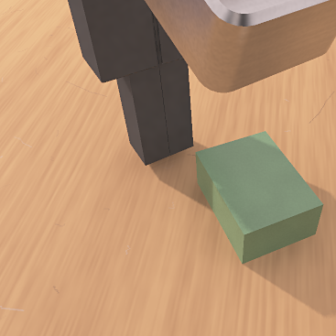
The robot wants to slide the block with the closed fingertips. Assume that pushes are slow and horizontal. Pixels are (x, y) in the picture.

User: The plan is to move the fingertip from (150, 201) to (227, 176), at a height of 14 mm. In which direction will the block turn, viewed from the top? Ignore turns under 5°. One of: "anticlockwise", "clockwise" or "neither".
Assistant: clockwise
